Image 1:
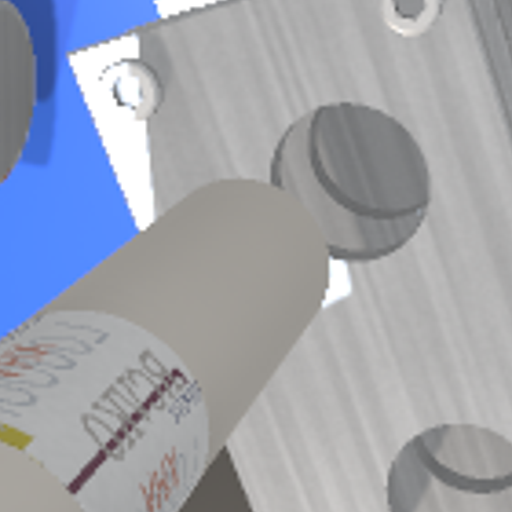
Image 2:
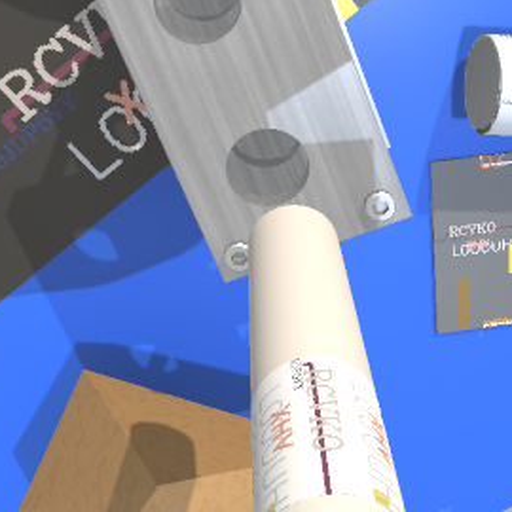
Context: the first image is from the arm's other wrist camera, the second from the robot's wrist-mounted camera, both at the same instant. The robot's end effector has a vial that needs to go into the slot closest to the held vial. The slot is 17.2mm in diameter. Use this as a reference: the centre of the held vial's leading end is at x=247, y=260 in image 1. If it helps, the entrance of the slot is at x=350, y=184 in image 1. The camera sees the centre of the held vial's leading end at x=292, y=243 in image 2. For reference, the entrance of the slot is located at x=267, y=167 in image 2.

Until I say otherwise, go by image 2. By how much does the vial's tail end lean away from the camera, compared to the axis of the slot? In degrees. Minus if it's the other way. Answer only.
0.0
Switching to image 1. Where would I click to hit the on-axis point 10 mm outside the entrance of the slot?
x=332, y=204
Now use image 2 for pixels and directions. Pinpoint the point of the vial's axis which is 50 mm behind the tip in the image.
x=322, y=466
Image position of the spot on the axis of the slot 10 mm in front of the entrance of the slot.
x=269, y=188
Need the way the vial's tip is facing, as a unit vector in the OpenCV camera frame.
[-0.01, -0.26, 0.96]
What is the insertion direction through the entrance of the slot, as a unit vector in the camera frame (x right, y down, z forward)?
[0.00, -0.27, 0.96]
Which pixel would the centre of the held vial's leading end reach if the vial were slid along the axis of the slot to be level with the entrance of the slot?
x=283, y=166
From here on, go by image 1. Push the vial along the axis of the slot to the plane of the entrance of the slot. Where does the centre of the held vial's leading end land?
x=319, y=183
